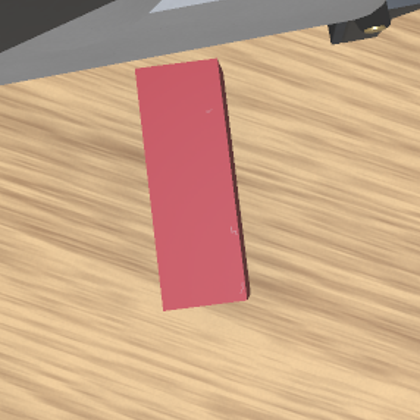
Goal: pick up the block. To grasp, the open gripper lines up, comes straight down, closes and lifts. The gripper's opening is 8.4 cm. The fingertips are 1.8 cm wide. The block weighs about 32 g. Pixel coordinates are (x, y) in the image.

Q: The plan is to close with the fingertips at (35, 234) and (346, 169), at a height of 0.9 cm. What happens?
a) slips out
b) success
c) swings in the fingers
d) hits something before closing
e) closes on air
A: b
